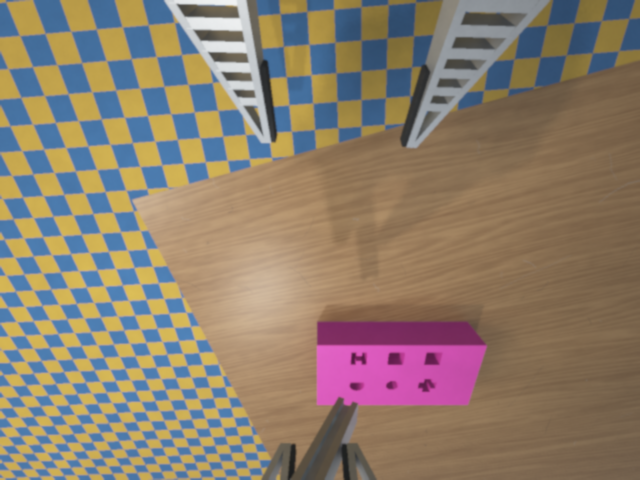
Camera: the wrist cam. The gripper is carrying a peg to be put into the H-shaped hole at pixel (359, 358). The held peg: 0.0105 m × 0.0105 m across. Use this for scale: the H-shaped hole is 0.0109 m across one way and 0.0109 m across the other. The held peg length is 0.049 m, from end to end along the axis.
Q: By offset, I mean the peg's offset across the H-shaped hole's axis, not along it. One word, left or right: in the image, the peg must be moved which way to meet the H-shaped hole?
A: right

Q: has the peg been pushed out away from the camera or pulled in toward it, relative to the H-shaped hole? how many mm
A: pulled in toward the camera, 11.5 mm

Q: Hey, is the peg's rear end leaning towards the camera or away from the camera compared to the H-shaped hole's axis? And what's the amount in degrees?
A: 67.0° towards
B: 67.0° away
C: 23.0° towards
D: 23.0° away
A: C

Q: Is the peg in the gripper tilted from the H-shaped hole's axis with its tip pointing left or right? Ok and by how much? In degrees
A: right, 20.7°

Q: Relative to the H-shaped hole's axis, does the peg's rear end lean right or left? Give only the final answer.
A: left

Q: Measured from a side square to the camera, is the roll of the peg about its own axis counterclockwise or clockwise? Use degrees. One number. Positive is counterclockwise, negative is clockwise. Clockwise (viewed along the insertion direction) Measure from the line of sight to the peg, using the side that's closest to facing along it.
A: 18.9
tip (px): (347, 409)
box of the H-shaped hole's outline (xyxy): [350, 352, 367, 364]
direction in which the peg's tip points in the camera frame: [0.41, -0.05, 0.91]
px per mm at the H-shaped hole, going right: 1.5
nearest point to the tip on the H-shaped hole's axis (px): (370, 421)
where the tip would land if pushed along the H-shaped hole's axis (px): (340, 347)
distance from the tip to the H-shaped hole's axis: 15.9 mm
